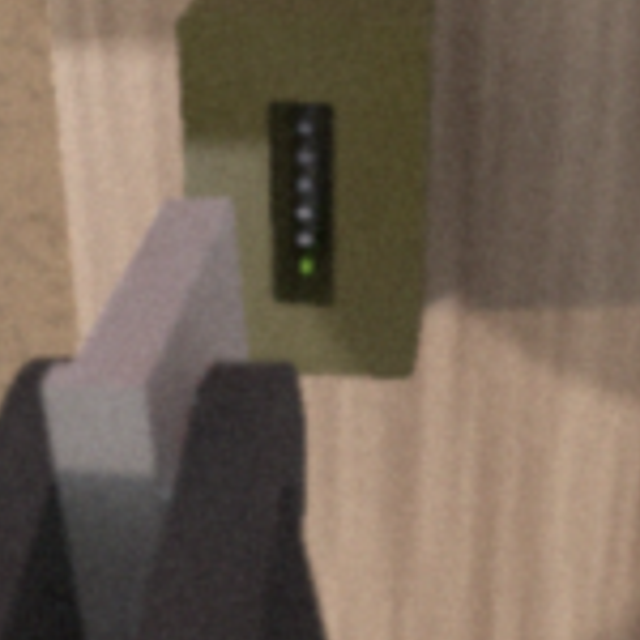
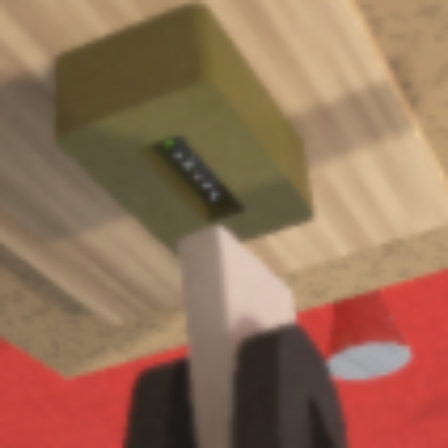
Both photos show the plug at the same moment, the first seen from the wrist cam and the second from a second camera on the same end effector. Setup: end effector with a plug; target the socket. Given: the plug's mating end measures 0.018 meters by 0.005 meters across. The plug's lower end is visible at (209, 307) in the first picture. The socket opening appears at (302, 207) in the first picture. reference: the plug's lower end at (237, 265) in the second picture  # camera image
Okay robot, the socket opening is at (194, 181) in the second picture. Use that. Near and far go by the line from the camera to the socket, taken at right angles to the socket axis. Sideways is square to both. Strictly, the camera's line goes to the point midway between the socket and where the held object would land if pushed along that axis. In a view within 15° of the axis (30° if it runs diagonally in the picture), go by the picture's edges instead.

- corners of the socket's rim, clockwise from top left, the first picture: (266, 99), (335, 103), (335, 307), (271, 303)
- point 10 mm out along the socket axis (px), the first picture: (282, 265)
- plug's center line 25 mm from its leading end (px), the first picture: (117, 525)
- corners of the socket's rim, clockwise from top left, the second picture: (136, 149), (180, 134), (246, 210), (206, 223)
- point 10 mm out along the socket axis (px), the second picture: (202, 257)
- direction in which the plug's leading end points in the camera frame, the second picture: [-0.12, -0.88, 0.46]
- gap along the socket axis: 13 mm
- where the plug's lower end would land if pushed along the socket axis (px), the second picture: (224, 160)
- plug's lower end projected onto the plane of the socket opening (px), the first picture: (244, 225)
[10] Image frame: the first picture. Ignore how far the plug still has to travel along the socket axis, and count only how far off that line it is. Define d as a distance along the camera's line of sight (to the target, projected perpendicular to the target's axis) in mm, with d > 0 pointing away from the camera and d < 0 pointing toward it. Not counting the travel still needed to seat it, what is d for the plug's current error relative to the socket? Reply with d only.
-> 3
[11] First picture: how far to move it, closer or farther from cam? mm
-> closer, 3 mm
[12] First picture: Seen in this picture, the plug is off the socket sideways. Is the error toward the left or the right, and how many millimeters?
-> Toward the left, 4 mm
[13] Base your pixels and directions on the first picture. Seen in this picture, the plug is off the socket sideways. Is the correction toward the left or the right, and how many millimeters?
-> Toward the right, 4 mm
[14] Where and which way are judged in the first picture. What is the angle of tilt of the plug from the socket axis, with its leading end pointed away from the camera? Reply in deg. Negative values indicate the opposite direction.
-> 0
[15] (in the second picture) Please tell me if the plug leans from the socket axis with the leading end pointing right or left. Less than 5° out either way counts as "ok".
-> ok
